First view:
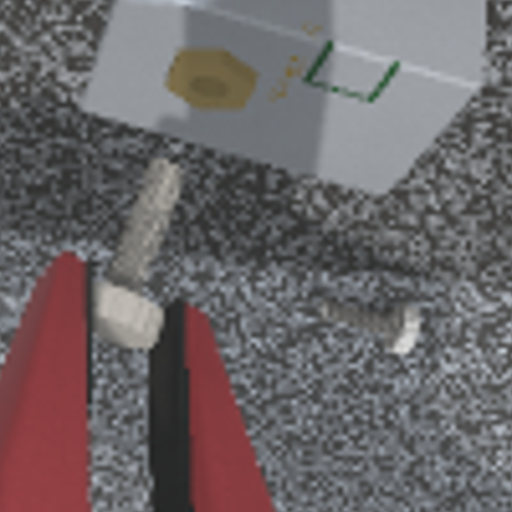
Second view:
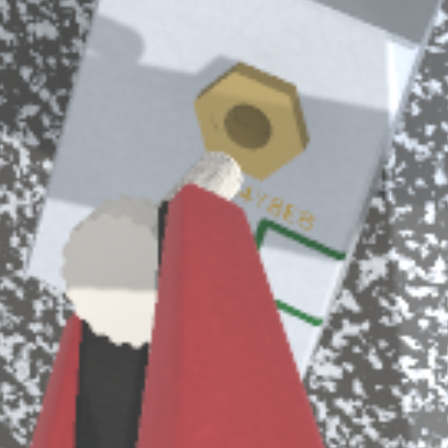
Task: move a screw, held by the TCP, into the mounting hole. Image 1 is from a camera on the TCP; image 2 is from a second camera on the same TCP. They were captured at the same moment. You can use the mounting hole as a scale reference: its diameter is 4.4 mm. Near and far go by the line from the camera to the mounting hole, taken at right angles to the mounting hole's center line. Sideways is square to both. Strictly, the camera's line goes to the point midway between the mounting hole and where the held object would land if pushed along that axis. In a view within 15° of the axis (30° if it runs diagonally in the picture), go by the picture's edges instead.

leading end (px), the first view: [167, 168]
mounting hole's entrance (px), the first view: [209, 87]
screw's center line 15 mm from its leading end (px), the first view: [119, 298]
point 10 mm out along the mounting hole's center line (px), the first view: [191, 166]
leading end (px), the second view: [220, 173]
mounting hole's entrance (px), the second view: [247, 126]
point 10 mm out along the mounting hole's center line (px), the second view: [211, 187]
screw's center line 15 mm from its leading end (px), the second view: [142, 258]
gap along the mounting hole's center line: 11.3 mm
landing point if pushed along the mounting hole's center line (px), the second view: [260, 106]
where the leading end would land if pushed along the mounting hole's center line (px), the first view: [189, 79]
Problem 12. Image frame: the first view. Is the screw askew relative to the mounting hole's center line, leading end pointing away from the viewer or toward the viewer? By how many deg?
toward, 5°
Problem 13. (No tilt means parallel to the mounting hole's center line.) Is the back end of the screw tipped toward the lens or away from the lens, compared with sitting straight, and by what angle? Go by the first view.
Away from the lens, 5°
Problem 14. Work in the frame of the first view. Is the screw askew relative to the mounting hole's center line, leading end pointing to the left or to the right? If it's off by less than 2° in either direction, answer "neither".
right
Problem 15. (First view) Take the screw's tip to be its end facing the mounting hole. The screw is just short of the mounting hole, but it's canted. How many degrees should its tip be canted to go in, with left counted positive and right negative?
+6°
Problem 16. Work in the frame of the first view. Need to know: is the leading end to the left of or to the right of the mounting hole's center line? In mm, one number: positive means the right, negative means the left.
-2.4
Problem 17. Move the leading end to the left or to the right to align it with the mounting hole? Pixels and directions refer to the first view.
right
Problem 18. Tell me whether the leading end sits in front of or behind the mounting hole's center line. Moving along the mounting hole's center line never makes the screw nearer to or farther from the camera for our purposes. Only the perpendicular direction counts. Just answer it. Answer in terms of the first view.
in front
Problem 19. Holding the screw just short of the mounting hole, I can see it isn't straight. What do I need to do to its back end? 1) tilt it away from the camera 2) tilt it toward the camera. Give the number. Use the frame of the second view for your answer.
1
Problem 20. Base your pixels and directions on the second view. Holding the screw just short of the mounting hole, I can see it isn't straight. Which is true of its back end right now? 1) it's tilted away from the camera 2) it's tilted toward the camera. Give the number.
2
